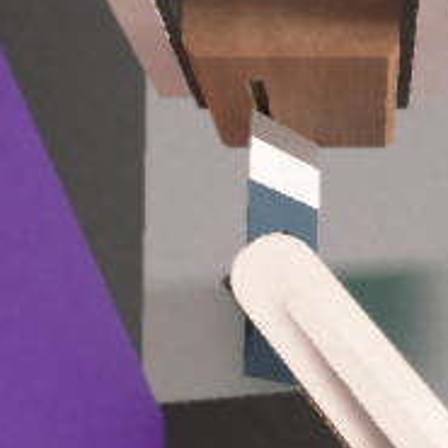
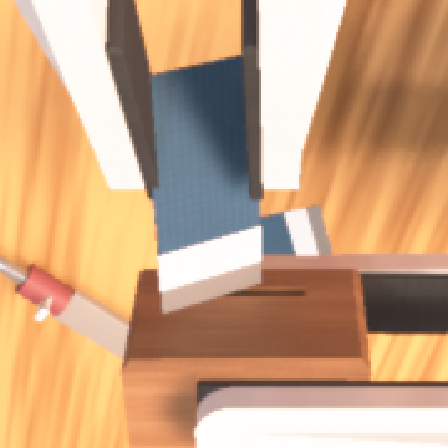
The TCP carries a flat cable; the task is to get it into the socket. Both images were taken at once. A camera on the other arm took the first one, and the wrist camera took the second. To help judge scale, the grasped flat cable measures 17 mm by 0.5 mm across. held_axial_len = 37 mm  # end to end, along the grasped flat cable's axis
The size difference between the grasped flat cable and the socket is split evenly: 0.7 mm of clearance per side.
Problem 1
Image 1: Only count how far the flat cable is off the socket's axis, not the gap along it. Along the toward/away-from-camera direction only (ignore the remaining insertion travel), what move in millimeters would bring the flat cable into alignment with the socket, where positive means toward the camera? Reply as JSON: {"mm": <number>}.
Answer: {"mm": 5}
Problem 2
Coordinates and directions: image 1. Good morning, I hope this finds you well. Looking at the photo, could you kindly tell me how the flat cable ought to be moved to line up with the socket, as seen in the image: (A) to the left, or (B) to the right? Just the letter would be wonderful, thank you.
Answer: A
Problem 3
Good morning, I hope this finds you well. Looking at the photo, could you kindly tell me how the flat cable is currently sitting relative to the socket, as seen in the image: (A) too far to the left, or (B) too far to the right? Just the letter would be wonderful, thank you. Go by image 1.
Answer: B
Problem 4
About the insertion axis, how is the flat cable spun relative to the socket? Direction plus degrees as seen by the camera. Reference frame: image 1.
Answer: CCW 30°
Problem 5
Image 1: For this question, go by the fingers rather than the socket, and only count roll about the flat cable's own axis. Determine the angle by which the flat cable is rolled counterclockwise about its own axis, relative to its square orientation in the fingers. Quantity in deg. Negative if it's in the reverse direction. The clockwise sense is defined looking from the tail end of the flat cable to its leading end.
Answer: +30
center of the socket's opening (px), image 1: (262, 108)
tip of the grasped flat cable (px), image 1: (285, 128)
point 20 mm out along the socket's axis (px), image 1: (259, 247)
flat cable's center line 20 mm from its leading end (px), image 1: (283, 262)
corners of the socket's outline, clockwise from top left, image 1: (248, 82), (262, 82), (274, 132), (262, 132)
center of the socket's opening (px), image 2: (245, 292)
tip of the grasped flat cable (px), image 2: (212, 297)
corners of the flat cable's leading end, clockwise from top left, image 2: (163, 311), (258, 282), (259, 283), (164, 313)
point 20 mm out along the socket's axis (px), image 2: (243, 175)
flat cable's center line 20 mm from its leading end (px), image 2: (207, 179)
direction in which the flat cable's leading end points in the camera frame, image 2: [0.01, 0.78, 0.63]
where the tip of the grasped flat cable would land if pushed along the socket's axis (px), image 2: (212, 302)
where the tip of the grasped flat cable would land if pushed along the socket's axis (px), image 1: (285, 122)
